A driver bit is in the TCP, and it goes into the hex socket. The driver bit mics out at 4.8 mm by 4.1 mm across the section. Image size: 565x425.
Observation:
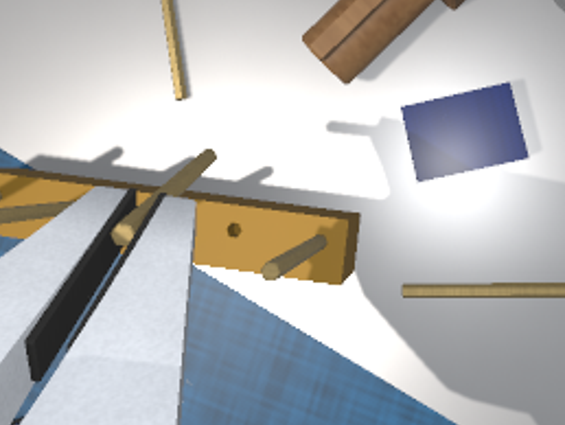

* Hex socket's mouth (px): (234, 230)
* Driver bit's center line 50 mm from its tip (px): (139, 219)
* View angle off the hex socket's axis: 21°
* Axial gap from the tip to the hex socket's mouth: 29.5 mm

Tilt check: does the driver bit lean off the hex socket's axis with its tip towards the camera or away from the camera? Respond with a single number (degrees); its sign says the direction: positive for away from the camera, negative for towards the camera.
5

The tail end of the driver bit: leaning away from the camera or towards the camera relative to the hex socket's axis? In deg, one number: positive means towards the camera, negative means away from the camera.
5

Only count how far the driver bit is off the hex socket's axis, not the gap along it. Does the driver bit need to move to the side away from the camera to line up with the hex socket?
Yes

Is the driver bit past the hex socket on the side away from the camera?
No

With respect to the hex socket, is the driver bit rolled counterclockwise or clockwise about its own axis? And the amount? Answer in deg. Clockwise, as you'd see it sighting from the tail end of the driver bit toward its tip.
Hard to tell from this view: probably between 12° clockwise and 25° counterclockwise. A closer look or another angle would help.
